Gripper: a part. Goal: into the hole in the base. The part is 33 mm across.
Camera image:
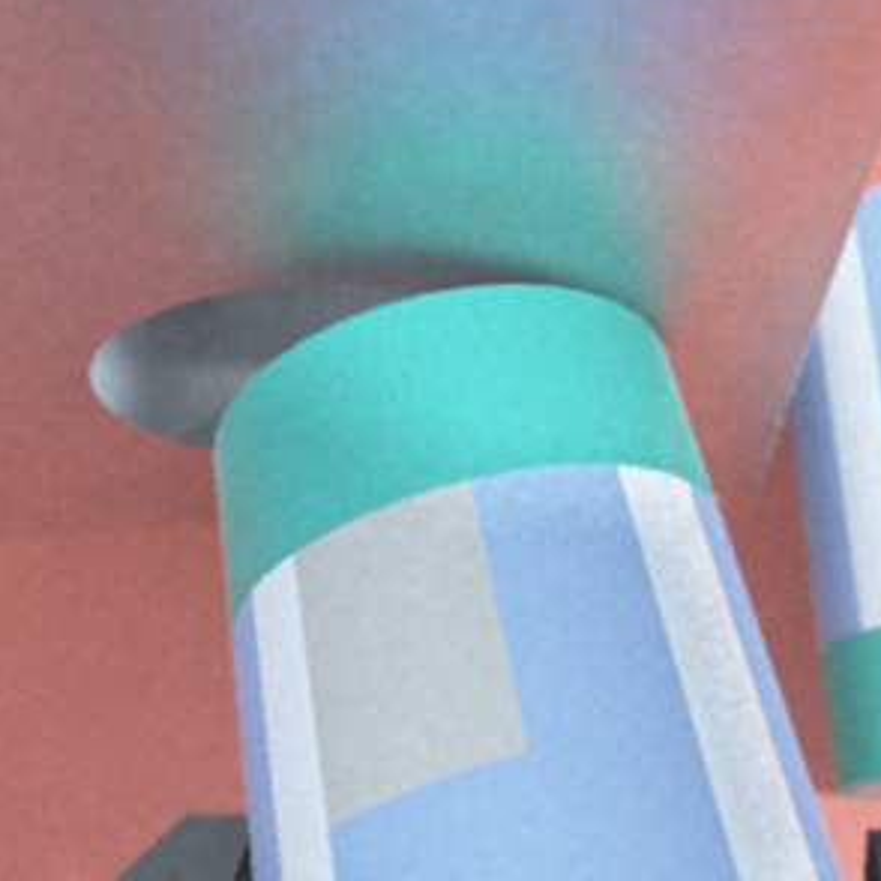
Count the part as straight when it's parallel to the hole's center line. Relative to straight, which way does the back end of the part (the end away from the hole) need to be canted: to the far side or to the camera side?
Far side
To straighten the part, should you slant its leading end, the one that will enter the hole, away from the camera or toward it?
toward
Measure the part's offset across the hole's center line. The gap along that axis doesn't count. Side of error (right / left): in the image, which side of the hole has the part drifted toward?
Right
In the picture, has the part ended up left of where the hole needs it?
No
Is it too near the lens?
Yes
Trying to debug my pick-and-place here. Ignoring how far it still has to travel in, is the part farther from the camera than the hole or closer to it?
Closer
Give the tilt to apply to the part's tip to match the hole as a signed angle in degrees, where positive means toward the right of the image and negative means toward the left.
+10°
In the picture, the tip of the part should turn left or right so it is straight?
right
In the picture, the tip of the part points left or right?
left
